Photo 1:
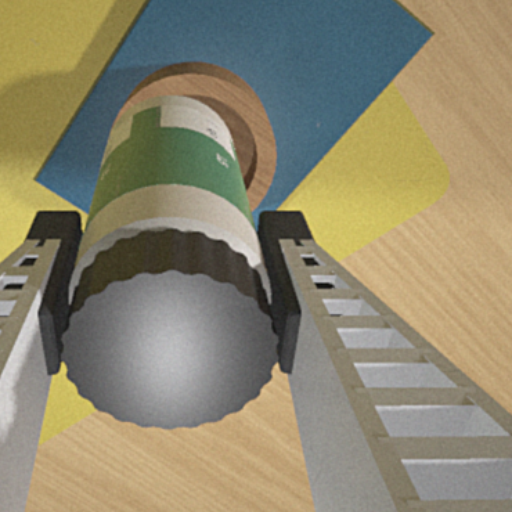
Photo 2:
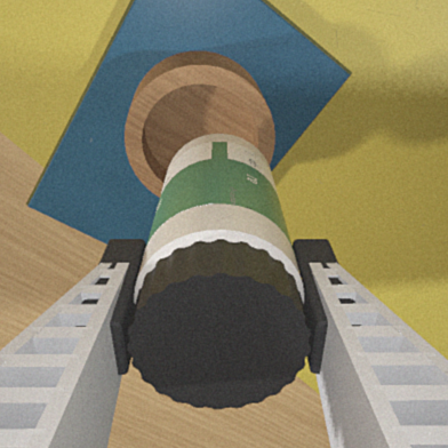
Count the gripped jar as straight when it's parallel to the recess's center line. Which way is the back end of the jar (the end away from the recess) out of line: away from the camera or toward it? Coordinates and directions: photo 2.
Toward it

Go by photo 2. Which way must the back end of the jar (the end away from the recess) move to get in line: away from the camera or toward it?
Away from the camera

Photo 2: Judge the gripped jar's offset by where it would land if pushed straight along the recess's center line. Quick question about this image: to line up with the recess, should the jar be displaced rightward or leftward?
It should be displaced leftward.

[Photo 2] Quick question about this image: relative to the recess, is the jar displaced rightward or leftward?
It's displaced rightward.

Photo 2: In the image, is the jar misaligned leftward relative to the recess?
No

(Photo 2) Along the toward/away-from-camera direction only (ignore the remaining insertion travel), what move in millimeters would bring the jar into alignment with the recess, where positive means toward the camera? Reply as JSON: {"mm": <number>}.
{"mm": 8}

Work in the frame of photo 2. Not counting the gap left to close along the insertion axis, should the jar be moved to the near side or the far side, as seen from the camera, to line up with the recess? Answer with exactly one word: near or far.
near

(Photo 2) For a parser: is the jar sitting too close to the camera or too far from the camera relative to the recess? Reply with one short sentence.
It is too far from the camera.

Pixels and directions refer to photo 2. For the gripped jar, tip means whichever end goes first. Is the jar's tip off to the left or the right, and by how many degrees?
The right, 3°
